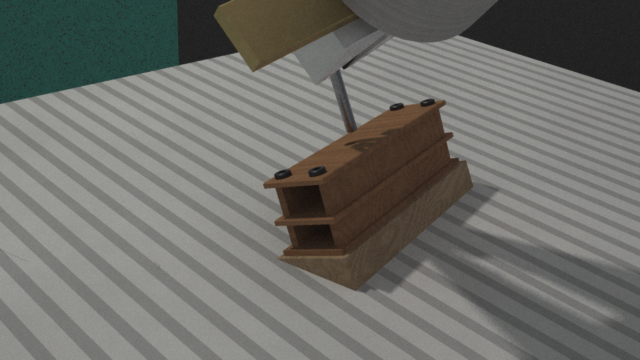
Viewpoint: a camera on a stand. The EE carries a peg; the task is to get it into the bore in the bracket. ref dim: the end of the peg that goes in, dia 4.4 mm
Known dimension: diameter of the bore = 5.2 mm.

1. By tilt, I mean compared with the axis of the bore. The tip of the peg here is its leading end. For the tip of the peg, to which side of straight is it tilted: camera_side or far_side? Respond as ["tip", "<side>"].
["tip", "far_side"]
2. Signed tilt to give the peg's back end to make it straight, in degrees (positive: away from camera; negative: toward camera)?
+8°
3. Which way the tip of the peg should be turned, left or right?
It should be turned to the left.
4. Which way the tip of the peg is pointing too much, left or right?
It points too much to the right.
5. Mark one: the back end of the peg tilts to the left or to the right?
left
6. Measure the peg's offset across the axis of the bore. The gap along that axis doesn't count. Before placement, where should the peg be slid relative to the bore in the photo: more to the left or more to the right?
It should be slid more to the left.
